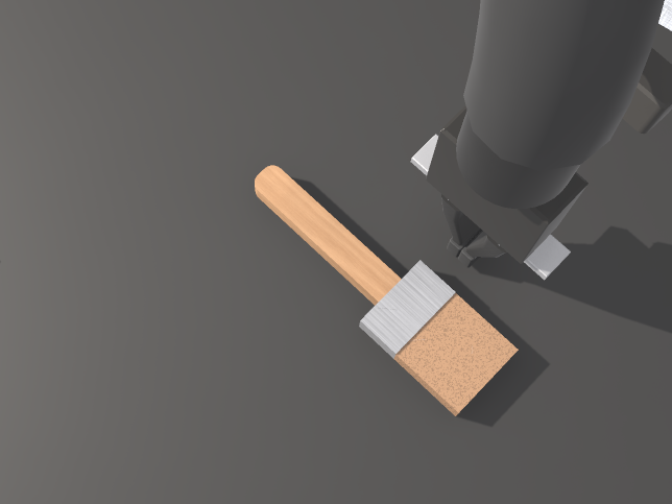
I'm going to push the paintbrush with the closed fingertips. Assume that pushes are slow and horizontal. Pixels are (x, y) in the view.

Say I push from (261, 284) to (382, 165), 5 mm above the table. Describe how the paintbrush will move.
It slides, and turns clockwise by about 40° (seen from above).
